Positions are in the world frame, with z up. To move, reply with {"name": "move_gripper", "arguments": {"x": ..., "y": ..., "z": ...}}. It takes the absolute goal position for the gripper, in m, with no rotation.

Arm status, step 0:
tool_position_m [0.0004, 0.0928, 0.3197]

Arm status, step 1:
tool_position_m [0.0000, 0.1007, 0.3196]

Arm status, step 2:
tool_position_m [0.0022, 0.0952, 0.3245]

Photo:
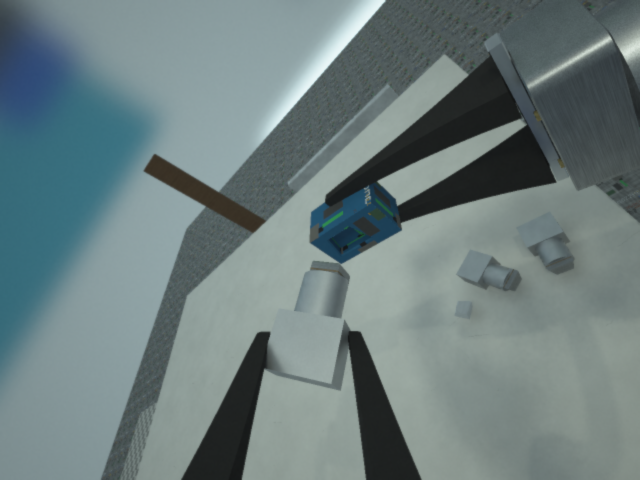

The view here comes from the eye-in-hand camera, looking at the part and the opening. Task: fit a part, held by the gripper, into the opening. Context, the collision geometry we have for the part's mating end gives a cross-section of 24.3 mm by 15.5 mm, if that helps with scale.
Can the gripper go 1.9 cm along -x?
{"name": "move_gripper", "arguments": {"x": -0.0168, "y": 0.0952, "z": 0.3245}}

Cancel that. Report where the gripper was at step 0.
[0.0004, 0.0928, 0.3197]

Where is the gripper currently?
[0.0022, 0.0952, 0.3245]
